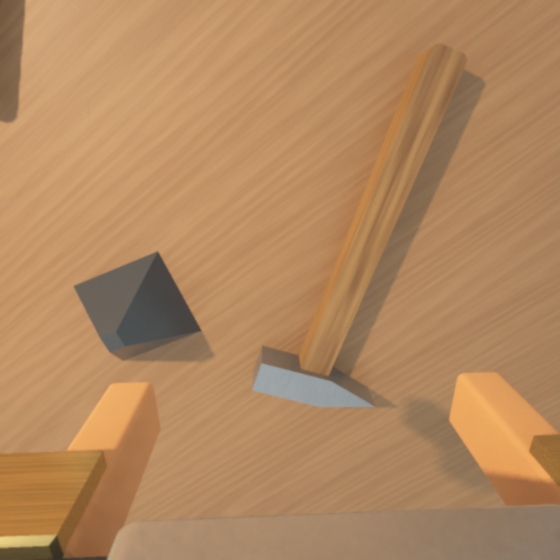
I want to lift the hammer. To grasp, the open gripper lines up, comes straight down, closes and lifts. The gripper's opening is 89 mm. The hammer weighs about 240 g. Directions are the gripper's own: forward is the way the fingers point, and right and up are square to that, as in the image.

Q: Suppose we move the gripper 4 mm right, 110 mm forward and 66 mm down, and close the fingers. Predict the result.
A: It's held firmly, and lifts cleanly.

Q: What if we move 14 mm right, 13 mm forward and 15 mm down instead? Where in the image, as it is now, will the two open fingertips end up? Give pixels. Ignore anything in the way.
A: (215, 412) and (464, 404)

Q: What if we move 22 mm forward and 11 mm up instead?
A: (172, 336) and (425, 329)

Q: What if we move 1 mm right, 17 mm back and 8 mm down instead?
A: (147, 475) and (481, 462)

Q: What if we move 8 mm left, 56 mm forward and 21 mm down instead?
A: (182, 360) and (369, 355)

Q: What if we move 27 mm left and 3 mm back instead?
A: (61, 415) and (365, 405)

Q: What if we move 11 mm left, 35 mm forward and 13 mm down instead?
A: (160, 372) and (377, 366)

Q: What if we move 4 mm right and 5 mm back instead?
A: (165, 417) and (471, 407)
